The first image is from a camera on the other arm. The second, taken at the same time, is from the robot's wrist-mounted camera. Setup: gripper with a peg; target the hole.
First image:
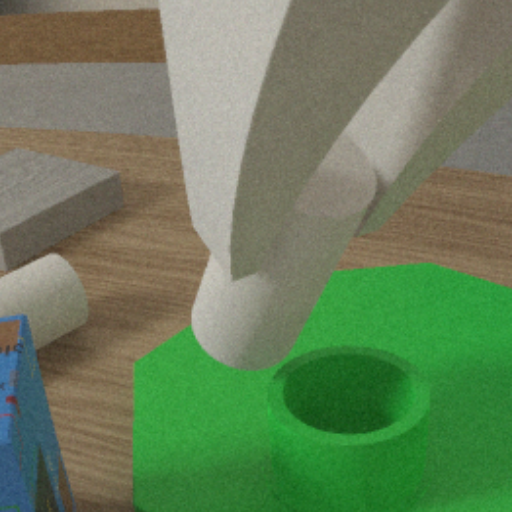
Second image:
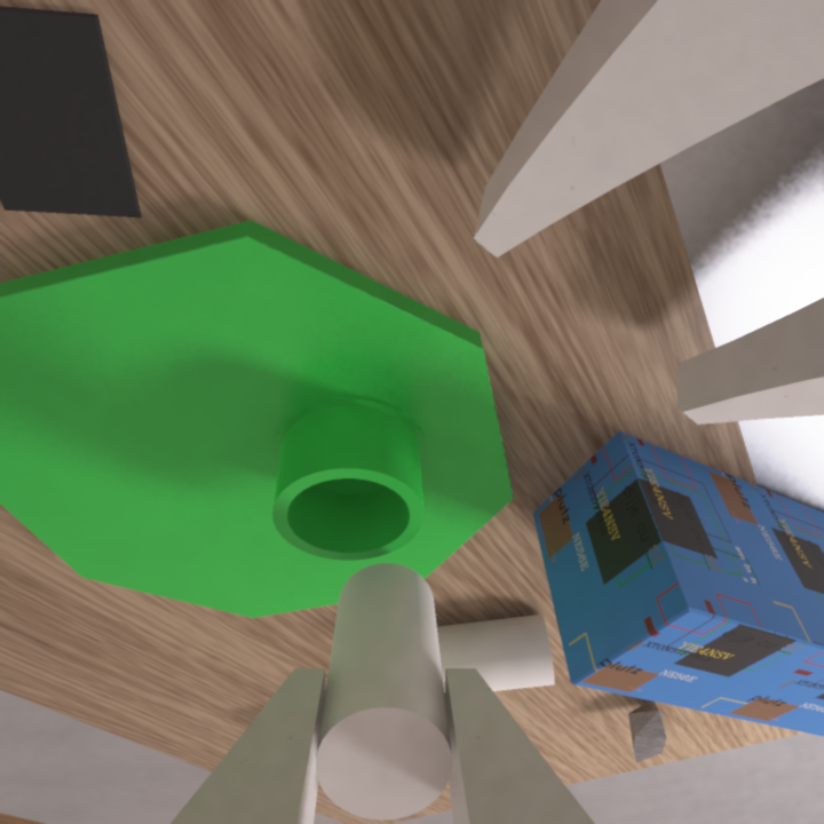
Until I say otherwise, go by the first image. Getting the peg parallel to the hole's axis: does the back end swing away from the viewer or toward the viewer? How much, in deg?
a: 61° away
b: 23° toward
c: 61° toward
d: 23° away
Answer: d
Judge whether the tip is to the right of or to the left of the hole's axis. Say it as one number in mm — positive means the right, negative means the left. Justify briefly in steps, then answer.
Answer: Tip at [243, 324], hole at [348, 391]
Gap along the axis ≈ 8.3 mm
Pushed straight in, it lands at [246, 354]
Its miss has a component of 101.2 px to the left
Scale that way ≈ 4.49 px/mm
Offset = 101.2 / 4.49 = 22.5 mm
Answer: -22.5
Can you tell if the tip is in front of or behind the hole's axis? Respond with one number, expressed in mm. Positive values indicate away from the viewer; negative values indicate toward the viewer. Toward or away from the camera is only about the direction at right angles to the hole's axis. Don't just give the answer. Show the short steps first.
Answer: The first image: tip at [243, 324], hole at [348, 391]
The second image: tip at [386, 606], hole at [348, 518]
Let g be the gap along the axis, d the offset away from the first image's camera, and s the offset to the right in the first image
s ≈ -22.5 mm
In the first image it looks 14.8 mm out along the axis: 0.8 g + 0.6 d + 0.05 s = 14.8
In the second image it looks 10.1 mm across the axis (right is positive): -0.56 d - 0.83 s = 10.1
Solving: g = 8.4 mm, d = 15.3 mm
Answer: 15.3
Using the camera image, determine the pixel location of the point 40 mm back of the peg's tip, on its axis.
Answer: [295, 205]
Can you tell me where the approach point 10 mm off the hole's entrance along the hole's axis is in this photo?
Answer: [349, 353]
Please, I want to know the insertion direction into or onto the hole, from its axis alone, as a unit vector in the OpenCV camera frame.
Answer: [0.01, 0.82, 0.57]
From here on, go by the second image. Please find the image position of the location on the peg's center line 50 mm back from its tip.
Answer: [384, 761]
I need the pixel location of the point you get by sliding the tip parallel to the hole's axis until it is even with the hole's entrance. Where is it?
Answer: [385, 577]
